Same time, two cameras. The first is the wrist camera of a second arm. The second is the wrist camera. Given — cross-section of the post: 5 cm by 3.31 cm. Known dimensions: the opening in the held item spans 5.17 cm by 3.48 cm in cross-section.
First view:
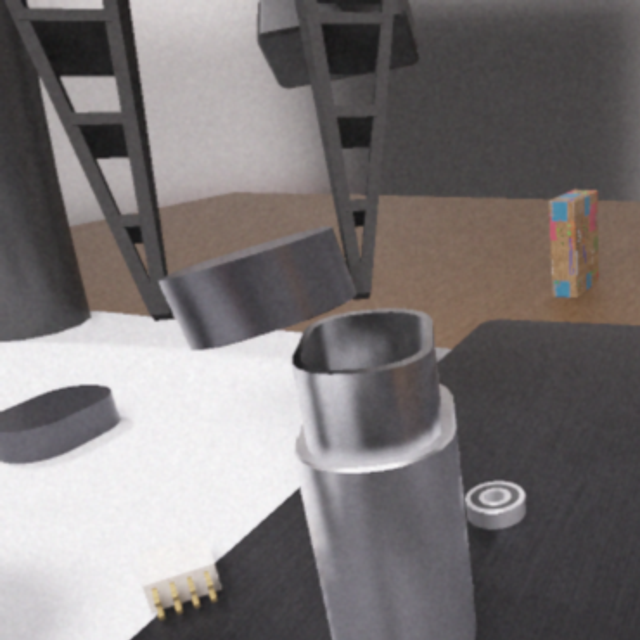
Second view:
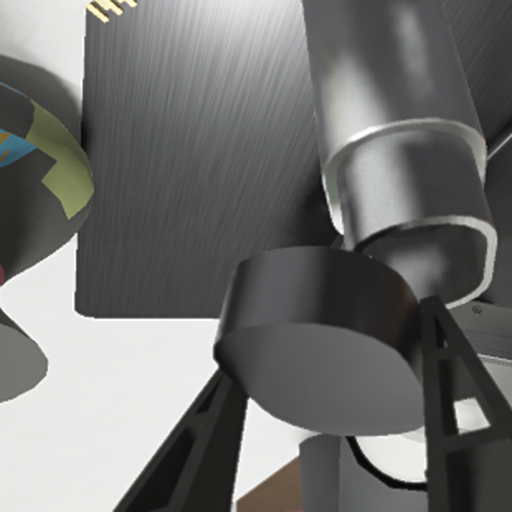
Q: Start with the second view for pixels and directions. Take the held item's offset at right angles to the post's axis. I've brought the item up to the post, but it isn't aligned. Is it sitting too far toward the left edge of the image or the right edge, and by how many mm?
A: The left edge, 20.7 mm
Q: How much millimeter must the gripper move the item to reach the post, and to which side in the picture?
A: 20.7 mm to the right
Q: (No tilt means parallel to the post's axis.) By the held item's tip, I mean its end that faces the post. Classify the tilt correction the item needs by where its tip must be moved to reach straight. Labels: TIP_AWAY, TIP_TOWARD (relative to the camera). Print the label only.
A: TIP_TOWARD
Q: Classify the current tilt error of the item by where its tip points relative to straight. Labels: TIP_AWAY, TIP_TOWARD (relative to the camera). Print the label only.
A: TIP_AWAY
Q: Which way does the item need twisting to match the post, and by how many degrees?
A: Clockwise, 13°
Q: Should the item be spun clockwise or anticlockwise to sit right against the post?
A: clockwise
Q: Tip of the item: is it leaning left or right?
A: Right.
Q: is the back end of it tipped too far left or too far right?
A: left
